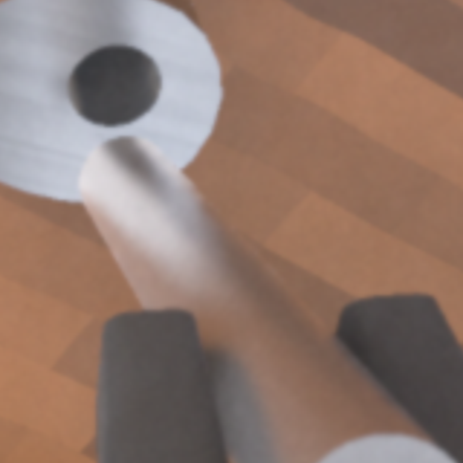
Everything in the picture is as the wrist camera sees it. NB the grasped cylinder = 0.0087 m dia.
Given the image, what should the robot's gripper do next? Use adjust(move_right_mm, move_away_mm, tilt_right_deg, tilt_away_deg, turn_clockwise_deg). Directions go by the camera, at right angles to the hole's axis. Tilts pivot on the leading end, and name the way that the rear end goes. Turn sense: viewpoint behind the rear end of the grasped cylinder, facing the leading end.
adjust(1.4, -4.9, -6, 22, 0)
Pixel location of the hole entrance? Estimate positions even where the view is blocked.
(114,86)
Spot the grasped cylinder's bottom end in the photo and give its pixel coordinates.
(126,182)
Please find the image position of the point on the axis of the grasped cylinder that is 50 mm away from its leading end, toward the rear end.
(265,370)
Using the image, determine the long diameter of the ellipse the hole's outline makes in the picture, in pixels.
96 px
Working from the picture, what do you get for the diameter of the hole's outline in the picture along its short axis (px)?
81 px
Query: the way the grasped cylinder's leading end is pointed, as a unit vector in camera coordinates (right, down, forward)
[-0.09, -0.06, 0.99]
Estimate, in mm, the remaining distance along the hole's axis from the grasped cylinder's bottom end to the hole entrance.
8.5 mm
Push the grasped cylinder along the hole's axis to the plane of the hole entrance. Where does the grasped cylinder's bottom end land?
(112,131)
